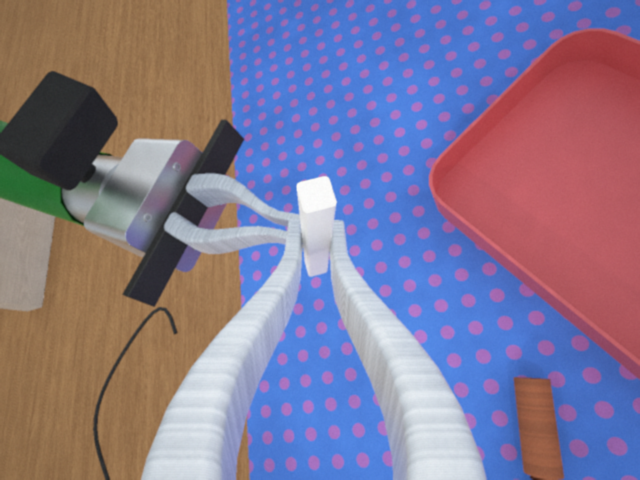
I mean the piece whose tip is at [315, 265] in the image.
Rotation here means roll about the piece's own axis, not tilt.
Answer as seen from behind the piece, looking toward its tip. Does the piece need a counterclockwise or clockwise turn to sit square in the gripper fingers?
clockwise
